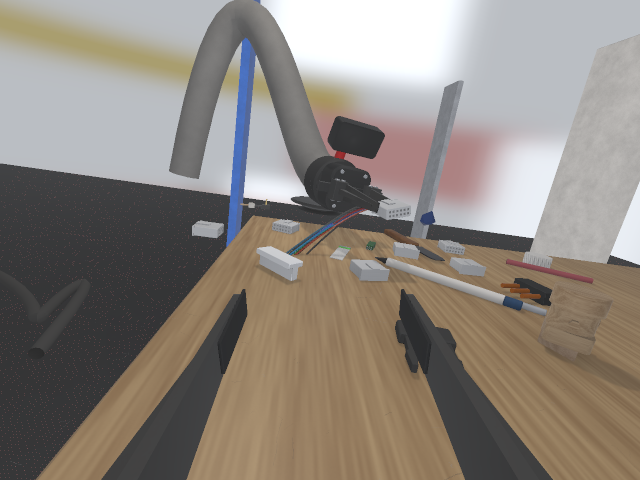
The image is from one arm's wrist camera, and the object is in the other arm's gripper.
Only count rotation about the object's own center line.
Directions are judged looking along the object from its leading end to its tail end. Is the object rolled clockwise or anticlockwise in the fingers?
Anticlockwise

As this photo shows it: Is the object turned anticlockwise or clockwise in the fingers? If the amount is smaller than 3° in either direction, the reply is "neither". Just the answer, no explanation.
Anticlockwise

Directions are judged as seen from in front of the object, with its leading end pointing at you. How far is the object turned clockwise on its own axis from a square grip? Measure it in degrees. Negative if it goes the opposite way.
-17

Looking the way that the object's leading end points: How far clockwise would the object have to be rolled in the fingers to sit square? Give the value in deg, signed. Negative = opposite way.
-17
